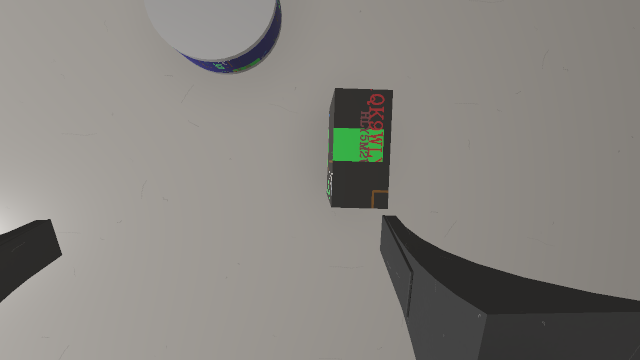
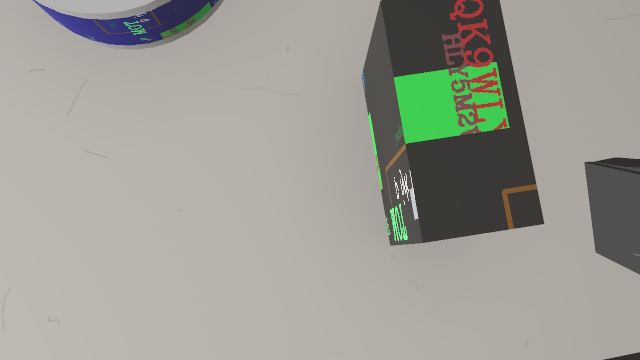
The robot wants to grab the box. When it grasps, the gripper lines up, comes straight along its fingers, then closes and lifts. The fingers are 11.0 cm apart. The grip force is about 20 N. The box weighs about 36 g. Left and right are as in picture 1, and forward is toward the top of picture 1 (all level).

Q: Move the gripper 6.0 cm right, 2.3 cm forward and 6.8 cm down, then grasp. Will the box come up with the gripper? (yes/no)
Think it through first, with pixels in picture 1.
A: Open fingertips: [265, 165] and [460, 162]
Their height above the table: 6.7 cm
Way in: clear.
The fingers overlap it by 0.4 cm from their tips.
Width at the pads: 3.1 cm
Once gripped, the pads press on it head-on.
Weight: about 36 g
Center of mass: [353, 151]
The pads can hold that.
Answer: yes

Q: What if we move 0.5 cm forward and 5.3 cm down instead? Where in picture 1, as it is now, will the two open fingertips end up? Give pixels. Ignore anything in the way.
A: [145, 200] and [358, 197]

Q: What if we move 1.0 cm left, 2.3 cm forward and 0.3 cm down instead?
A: [31, 168] and [350, 165]
